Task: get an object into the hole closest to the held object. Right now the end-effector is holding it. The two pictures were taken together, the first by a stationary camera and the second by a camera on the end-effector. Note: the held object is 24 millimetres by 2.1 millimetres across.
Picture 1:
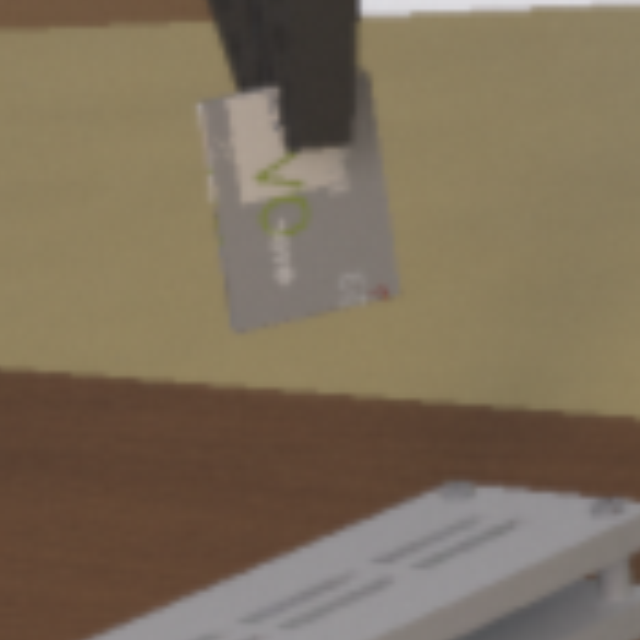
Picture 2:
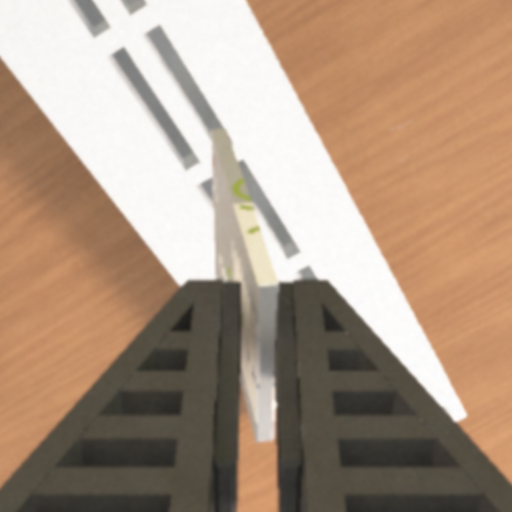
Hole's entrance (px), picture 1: (343, 601)
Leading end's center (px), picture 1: (317, 313)
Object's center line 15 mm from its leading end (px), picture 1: (301, 207)
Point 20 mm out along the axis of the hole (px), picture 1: (327, 462)
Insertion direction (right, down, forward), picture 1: [0.07, 0.97, 0.23]
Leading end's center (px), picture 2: (220, 208)
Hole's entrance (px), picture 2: (190, 92)
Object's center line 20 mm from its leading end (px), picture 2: (246, 300)
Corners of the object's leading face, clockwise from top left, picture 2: (210, 128), (226, 127), (229, 276), (214, 278)
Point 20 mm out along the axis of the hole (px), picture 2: (204, 144)
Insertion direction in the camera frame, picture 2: [-0.17, -0.64, 0.75]
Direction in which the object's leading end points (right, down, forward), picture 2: [-0.19, -0.67, 0.72]
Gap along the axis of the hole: 41 mm
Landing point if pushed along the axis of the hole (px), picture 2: (188, 86)
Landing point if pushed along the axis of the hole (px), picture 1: (348, 599)

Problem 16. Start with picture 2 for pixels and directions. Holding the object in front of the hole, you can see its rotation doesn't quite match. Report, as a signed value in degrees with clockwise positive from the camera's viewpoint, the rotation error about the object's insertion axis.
+28 degrees

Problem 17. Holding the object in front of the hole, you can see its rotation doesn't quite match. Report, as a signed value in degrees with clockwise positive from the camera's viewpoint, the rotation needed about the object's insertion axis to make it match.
-28 degrees

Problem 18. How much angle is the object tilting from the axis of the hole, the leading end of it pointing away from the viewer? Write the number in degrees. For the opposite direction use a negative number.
-3

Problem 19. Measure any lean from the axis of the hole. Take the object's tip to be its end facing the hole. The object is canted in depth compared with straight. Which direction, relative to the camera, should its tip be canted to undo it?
Away from the camera

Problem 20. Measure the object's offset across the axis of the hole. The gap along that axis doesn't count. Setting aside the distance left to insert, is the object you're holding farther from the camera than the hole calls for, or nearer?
Nearer

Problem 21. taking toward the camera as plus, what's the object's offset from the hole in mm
+1 mm

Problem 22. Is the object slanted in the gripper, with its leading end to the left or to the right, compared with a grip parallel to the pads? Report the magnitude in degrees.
11° left
